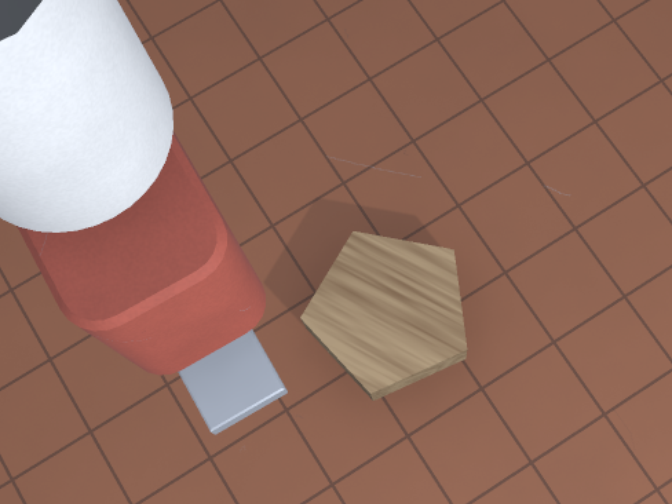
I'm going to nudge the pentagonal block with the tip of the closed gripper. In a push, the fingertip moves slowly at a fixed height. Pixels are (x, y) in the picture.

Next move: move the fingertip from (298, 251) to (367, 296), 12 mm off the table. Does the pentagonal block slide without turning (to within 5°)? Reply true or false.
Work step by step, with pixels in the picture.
In the picture, it goes mostly right.
The center of mass is at (389, 312).
The push's line passes through the center of mass.
Pushing right, through the center of mass, slides it with almost no turn.
Answer: true
